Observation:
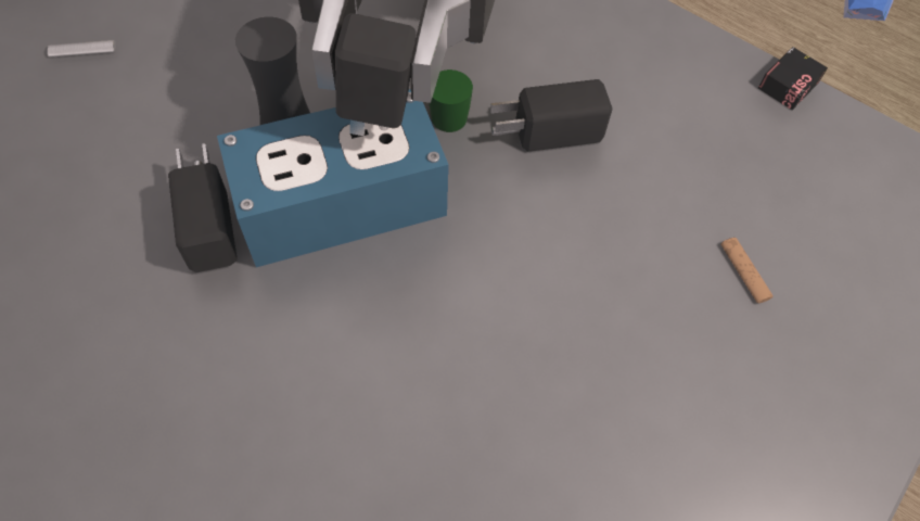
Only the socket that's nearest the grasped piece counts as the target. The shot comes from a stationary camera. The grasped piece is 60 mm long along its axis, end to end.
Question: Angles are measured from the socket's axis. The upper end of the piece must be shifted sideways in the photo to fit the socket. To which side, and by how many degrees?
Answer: Left, 5°

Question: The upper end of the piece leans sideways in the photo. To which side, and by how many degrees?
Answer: Right, 5°

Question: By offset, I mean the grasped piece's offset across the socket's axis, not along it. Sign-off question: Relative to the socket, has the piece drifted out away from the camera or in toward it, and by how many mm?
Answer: Out away from the camera, 1 mm

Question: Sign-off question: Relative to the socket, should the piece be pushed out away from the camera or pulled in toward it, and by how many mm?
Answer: In toward the camera, 1 mm

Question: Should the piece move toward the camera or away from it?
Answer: toward

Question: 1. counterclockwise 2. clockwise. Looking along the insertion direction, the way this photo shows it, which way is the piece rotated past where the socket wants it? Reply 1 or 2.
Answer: 2

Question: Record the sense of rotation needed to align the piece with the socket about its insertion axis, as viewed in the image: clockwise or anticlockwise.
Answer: anticlockwise

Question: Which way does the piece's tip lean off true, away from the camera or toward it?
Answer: Away

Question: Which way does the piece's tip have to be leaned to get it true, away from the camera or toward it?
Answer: Toward
